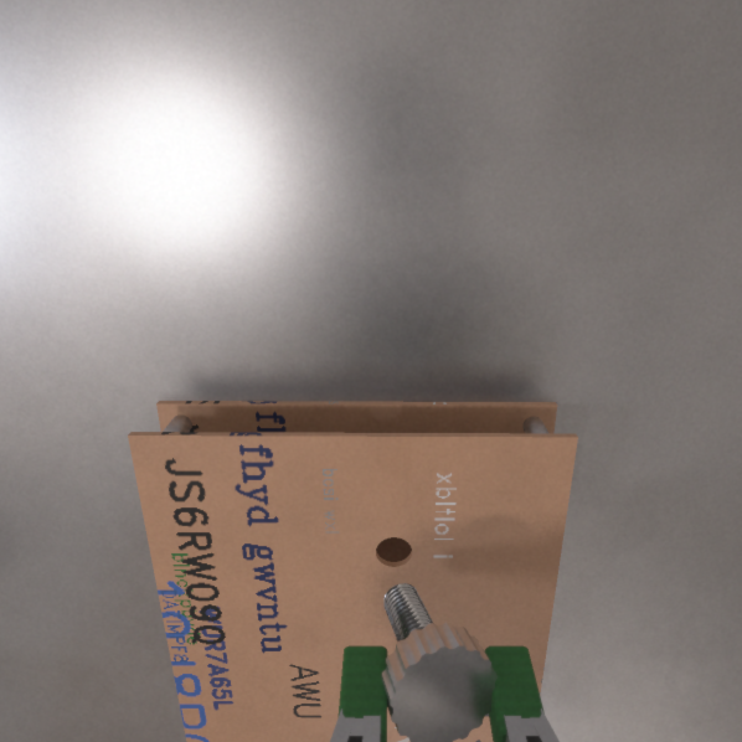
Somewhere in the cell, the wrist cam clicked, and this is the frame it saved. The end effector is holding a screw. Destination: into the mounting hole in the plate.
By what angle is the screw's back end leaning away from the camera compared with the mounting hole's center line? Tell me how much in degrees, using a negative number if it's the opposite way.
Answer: -11

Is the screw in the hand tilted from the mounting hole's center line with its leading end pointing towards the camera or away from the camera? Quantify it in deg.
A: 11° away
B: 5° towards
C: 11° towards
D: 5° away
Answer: A

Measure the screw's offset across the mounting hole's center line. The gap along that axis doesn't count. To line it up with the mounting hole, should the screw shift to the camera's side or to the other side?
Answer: the camera's side

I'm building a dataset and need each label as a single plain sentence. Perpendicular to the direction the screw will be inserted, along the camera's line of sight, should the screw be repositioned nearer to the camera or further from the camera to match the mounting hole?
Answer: It should be repositioned nearer to the camera.

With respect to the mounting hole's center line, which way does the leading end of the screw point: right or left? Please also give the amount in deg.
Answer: 14° left

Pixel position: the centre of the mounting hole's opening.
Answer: (394, 552)

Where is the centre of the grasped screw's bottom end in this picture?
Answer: (400, 598)

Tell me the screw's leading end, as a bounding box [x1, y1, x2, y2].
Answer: [383, 582, 417, 614]

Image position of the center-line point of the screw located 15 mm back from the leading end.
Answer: (420, 643)

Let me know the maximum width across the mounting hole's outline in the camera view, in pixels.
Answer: 36

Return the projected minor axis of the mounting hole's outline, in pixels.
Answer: 29

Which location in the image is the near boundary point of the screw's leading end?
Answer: (399, 582)

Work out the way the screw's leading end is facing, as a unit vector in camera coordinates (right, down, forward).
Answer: [-0.24, -0.17, 0.96]

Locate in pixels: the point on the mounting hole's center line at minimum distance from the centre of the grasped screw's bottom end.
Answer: (394, 591)

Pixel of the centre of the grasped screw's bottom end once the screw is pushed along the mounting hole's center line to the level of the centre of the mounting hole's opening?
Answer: (399, 558)

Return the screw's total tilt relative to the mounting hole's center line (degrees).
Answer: 18
